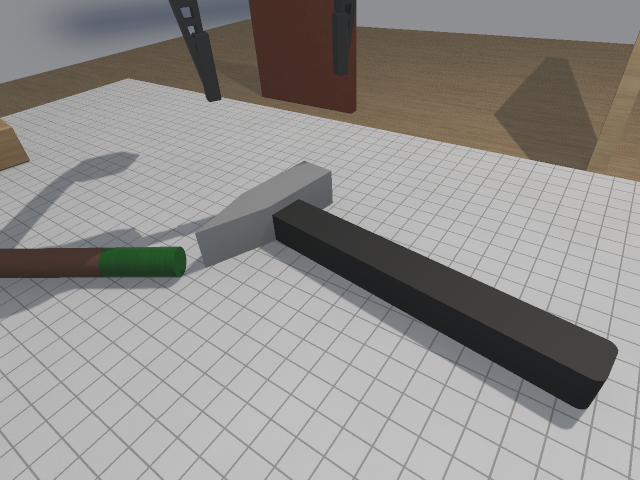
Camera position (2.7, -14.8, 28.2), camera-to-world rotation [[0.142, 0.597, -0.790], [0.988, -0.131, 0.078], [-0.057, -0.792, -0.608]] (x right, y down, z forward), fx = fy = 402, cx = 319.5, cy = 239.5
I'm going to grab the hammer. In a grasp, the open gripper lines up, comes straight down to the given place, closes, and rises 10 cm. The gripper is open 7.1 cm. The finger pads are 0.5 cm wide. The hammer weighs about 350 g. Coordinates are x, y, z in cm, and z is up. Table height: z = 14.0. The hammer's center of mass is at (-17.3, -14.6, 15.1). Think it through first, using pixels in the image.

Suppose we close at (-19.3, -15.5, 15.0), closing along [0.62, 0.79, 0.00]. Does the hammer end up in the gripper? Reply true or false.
Open fingertips: (229, 186) and (321, 211)
Their height above the table: 1.0 cm
Way in: clear.
The fingers overlap it by 1.4 cm from their tips.
Width at the pads: 2.3 cm
Once gripped, the pads press on it about 5° from head-on.
Weight: about 350 g
Center of mass: (288, 212), 1.3 cm horizontally from the middle of where it's gripped
The pads can hold that.
Answer: true
